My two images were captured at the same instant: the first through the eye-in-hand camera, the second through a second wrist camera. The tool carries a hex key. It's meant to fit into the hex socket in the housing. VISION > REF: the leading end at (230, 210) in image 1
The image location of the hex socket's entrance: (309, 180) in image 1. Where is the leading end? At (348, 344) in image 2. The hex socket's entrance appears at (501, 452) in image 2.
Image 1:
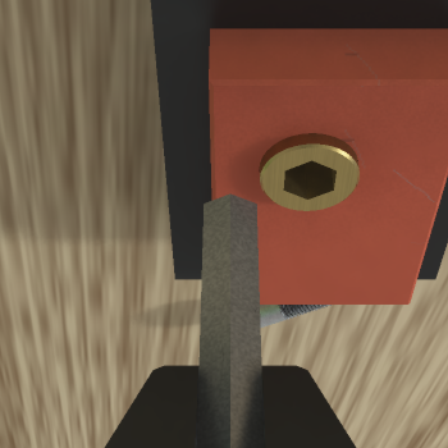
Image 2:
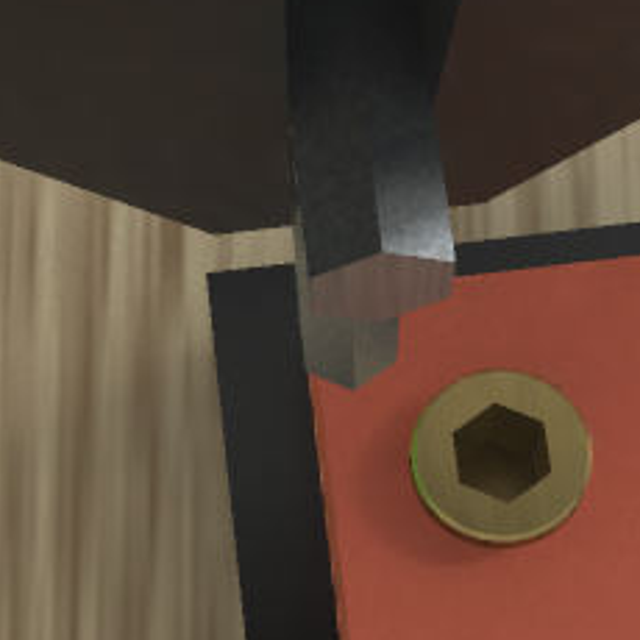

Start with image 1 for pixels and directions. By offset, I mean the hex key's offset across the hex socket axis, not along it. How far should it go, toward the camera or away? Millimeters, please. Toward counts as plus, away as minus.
-8 mm
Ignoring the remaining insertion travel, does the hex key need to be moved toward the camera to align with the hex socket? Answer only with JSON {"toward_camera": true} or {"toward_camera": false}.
{"toward_camera": false}
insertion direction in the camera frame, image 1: [0.00, -0.73, 0.68]
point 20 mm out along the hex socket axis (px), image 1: (319, 287)
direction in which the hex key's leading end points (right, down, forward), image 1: [0.00, -0.73, 0.68]
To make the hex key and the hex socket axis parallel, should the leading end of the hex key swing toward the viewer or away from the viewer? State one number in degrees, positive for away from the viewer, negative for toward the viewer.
0.0
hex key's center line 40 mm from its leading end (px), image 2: (343, 79)
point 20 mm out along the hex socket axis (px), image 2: (522, 366)
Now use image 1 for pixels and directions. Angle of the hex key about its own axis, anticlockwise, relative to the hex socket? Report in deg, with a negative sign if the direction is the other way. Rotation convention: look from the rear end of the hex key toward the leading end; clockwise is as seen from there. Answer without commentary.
0.0
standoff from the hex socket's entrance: 12 mm
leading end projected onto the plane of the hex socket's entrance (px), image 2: (349, 396)
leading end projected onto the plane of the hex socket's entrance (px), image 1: (230, 150)
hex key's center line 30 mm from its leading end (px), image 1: (230, 412)
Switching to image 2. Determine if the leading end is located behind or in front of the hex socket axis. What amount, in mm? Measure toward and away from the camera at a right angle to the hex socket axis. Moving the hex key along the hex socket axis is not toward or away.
behind, 4 mm
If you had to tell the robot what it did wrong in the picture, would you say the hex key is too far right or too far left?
I'd say it's too far left.
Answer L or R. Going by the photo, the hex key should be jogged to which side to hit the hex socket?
R
